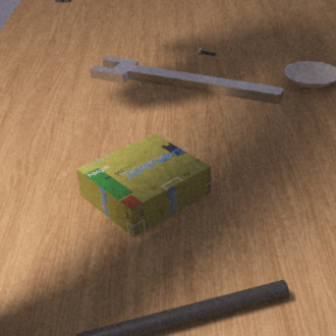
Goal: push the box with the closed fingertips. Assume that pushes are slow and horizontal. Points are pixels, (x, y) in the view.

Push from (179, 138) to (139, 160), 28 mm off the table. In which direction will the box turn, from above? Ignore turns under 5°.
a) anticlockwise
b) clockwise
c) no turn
a
